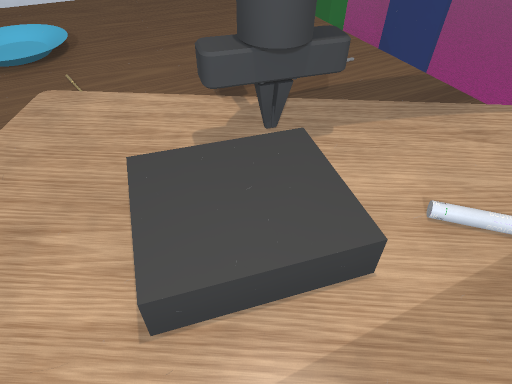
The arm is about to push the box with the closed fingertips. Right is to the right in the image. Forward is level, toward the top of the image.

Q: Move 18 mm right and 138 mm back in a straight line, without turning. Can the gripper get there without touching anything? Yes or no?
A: No
